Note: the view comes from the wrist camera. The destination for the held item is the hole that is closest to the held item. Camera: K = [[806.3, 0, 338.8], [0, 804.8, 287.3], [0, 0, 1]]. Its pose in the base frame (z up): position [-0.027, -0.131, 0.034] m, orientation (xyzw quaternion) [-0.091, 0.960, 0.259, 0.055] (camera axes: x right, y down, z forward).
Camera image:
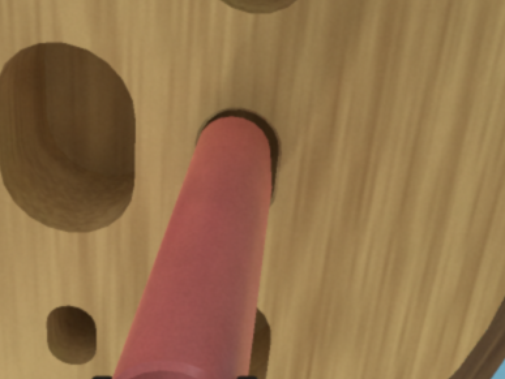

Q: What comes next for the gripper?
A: Turn the held item 8° clockwise, as seen from its rear end. Shift the held item 1 mm farther from the camera. Then guide it straight in.
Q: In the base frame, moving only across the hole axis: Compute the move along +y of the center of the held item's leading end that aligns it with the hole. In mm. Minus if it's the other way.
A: 1
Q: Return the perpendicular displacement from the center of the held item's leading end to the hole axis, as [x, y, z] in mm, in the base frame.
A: [-0.1, 1.3, 0.0]
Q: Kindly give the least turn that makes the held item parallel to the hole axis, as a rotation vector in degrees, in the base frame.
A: [0, 1, 0]
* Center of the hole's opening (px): [237, 166]
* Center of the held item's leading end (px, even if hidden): [235, 168]
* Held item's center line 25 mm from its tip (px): [227, 202]
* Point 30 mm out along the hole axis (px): [225, 207]
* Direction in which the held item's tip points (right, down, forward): [-0.02, -0.51, 0.86]
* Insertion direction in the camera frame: [0.00, -0.51, 0.86]
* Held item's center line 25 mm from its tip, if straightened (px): [225, 202]
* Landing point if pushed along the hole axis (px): [236, 162]
